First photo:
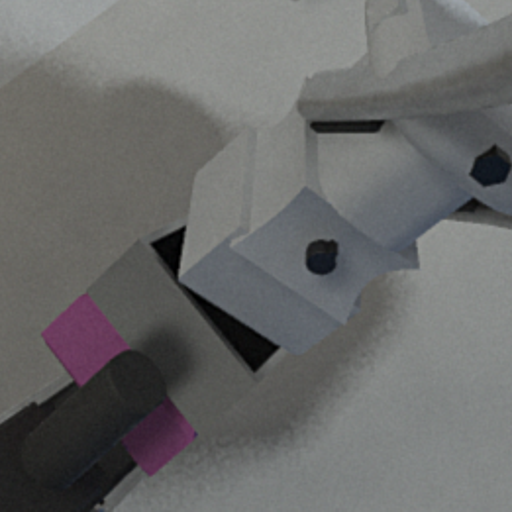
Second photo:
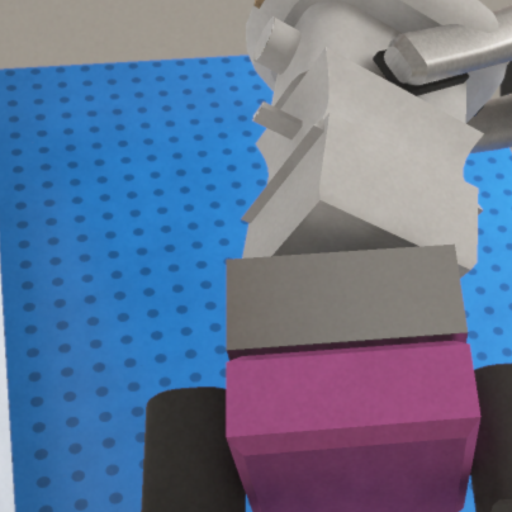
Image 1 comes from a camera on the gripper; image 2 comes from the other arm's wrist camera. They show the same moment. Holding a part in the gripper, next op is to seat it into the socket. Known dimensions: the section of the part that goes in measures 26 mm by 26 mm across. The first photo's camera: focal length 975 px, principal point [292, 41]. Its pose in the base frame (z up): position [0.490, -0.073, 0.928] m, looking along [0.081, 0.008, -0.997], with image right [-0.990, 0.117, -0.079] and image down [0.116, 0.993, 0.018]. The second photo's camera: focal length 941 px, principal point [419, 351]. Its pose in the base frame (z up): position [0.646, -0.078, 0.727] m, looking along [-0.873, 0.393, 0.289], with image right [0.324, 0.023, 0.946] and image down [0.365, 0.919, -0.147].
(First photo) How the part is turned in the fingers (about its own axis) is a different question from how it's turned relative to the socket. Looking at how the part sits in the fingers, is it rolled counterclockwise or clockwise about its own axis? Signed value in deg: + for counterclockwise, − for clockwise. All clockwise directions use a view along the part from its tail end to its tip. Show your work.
Across its tip, its midline runs from [186, 227] to [293, 299]
Square in the fingers, that would run from [186, 227] to [293, 299]
So it's rolled about 0°
Answer: 0
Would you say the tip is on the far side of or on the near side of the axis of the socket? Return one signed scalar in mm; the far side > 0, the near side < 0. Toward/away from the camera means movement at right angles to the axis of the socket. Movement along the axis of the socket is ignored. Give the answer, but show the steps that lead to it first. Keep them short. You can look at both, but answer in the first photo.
The first photo: tip at [241, 264], socket at [231, 285]
The second photo: tip at [353, 280], socket at [346, 313]
Let g be the gap along the axis, d the offset away from the first photo's camera, and s the offset downward in the first photo
s ≈ -1.5 mm
In the first photo it looks 3.6 mm out along the axis: 0.9 g + 0.44 d = 3.6
In the second photo it looks 1.4 mm across the axis (right is positive): -1.0 d - 0.05 s = 1.4
Solving: g = 4.6 mm, d = -1.3 mm
Answer: -1.3
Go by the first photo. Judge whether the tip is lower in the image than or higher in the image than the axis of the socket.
higher
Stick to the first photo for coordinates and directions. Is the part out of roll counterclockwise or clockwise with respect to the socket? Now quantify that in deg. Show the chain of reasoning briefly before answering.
Across its tip, its midline runs from [186, 227] to [293, 299]
Matched to the socket, that would run from [198, 208] to [284, 322]
So it's rolled about 32° counterclockwise
Answer: counterclockwise, 32 degrees
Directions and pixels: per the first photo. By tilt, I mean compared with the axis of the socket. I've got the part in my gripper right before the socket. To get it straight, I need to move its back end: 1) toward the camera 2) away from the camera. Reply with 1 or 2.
2
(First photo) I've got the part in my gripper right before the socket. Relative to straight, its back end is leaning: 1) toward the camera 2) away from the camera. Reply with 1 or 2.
1
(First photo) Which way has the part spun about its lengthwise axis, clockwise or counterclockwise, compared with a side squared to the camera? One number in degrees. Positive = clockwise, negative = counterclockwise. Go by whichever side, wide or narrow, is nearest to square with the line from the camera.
-30
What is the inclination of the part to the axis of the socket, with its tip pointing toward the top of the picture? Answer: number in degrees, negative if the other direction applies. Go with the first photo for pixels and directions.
3
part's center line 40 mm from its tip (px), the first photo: [406, 129]
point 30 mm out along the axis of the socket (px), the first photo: [351, 176]
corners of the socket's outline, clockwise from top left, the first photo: [148, 243], [211, 211], [304, 322], [254, 374]
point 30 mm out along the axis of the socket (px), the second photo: [334, 158]
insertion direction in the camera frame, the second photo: [0.10, 0.86, -0.50]
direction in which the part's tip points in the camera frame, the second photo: [-0.04, 0.83, -0.55]
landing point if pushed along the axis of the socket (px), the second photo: [355, 307]
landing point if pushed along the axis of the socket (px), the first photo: [222, 281]
